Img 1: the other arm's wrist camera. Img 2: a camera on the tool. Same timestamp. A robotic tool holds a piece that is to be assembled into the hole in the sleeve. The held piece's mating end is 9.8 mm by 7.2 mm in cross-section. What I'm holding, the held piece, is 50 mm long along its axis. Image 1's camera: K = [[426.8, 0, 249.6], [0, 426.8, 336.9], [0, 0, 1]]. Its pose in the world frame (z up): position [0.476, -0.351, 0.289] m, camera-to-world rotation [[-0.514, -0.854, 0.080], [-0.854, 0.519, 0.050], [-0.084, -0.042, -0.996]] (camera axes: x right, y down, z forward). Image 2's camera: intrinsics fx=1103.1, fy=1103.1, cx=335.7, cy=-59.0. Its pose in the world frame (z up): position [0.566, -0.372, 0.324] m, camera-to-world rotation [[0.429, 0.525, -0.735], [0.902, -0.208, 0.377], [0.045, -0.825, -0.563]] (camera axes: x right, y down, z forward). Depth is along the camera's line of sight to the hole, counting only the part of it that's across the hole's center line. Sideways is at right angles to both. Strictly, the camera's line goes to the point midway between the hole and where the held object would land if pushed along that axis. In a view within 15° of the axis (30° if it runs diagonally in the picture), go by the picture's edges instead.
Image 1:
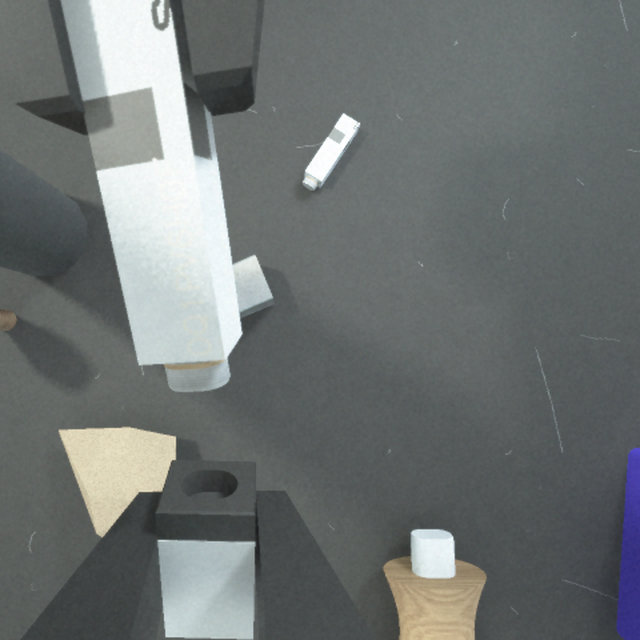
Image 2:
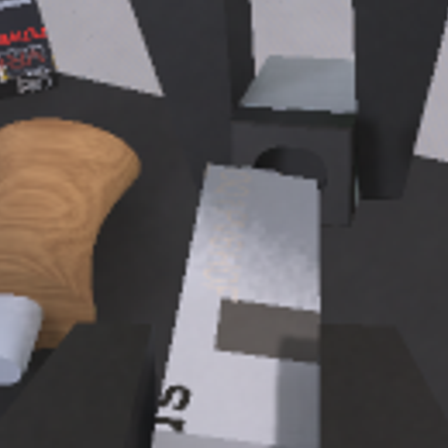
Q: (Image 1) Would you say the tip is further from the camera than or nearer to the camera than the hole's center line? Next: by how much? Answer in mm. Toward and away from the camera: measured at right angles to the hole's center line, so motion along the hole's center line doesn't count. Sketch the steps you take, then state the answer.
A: Image 1: tip at (199, 382), hole at (209, 483)
Image 2: tip at (256, 194), hole at (290, 174)
Let g be the gap along the axis, d the offset away from image 1's camera, and s the offset to the right in image 1
s ≈ -1.2 mm
In image 1 it looks 15.2 mm out along the axis: 0.78 g + 0.63 d + 0.01 s = 15.2
In image 2 it looks 3.6 mm out along the axis: 0.42 g + 0.81 d + 0.41 s = 3.6
Solving: g = 26.5 mm, d = -8.7 mm
=> 8.7 mm nearer
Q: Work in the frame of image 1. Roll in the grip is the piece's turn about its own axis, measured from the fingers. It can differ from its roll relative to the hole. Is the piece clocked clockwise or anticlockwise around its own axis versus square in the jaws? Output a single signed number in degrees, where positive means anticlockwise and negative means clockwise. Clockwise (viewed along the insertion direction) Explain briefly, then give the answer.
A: Across its tip, its midline runs from (172, 383) to (227, 381)
Square in the fingers, that would run from (171, 385) to (228, 379)
So it's rolled about 9° clockwise
=> -9
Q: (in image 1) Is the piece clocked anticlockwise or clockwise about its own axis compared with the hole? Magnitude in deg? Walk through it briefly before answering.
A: Across its tip, its midline runs from (172, 383) to (227, 381)
Matched to the hole, that would run from (171, 385) to (228, 379)
So it's rolled about 9° clockwise
=> 9° clockwise
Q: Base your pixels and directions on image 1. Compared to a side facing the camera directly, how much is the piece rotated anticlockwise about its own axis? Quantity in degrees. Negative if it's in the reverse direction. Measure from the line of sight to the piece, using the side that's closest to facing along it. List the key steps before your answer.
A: Across its tip, its midline runs from (172, 383) to (227, 381)
Square to the camera, that would run from (170, 388) to (228, 377)
So it's rolled about 21° clockwise
=> -21
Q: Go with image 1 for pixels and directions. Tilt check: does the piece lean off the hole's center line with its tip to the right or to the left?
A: Right
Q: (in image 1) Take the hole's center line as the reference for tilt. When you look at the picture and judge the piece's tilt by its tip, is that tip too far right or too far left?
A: The tip is too far right.
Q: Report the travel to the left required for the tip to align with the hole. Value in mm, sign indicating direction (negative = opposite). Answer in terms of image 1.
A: -1.2
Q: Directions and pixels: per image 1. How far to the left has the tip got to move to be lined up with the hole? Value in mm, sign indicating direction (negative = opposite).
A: -1.2
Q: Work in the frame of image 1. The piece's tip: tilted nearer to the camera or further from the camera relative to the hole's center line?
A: Nearer
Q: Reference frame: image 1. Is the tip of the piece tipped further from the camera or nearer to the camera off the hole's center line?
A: Nearer
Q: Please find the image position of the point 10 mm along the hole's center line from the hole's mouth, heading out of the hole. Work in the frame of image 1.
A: (208, 440)
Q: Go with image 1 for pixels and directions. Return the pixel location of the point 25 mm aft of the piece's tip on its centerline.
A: (170, 218)
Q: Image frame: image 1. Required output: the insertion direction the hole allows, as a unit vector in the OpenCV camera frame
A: [-0.01, 0.94, 0.35]
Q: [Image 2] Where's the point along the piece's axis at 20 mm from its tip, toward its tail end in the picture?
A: (248, 286)
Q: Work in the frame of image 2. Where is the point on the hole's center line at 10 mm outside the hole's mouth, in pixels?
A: (278, 203)
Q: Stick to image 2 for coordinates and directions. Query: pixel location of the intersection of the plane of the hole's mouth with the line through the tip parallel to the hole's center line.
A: (291, 118)
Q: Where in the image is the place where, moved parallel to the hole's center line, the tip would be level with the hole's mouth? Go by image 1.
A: (204, 516)
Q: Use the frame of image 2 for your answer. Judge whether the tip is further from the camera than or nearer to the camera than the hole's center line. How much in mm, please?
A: 8.2 mm nearer
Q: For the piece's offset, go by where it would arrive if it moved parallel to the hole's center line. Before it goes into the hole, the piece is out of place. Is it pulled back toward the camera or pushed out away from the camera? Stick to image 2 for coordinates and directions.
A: Pulled back
